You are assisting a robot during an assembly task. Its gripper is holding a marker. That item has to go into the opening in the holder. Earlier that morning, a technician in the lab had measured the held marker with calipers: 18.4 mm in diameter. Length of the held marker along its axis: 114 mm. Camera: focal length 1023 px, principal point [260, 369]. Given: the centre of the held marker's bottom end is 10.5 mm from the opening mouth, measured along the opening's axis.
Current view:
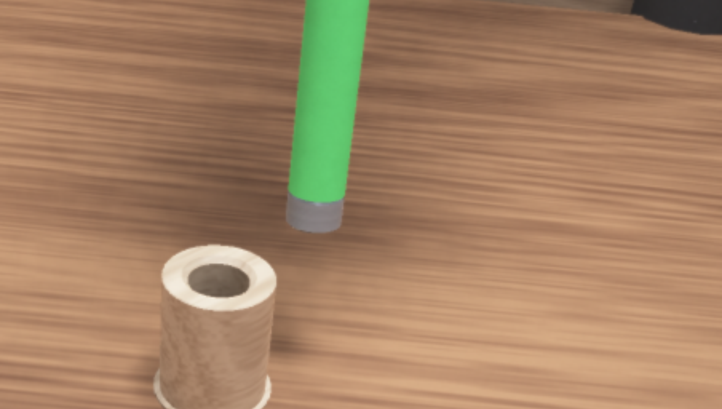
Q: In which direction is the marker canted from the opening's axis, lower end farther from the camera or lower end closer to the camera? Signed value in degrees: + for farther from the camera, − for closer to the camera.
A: -7.1

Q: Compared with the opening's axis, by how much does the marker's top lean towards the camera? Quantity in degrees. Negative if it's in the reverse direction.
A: -7.1

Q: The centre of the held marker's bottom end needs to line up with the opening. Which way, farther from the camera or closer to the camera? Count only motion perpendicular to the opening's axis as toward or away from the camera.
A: Closer

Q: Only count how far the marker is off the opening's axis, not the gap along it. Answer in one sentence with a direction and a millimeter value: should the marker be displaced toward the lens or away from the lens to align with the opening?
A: It should be displaced 20.3 mm toward the lens.

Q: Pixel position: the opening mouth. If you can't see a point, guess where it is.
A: [219, 275]

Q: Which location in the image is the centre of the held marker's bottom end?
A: [313, 223]

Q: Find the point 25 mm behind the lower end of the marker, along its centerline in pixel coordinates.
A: [321, 150]

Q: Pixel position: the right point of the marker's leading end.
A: [337, 225]

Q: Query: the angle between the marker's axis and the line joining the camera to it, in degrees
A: 66.4

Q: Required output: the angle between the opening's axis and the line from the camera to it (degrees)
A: 56.0

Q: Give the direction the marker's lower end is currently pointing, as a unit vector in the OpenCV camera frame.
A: [-0.07, 0.85, 0.53]

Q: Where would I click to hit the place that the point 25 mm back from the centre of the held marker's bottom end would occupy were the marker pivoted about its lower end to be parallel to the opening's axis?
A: [321, 154]

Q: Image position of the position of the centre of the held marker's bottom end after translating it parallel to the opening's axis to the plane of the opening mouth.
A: [309, 250]
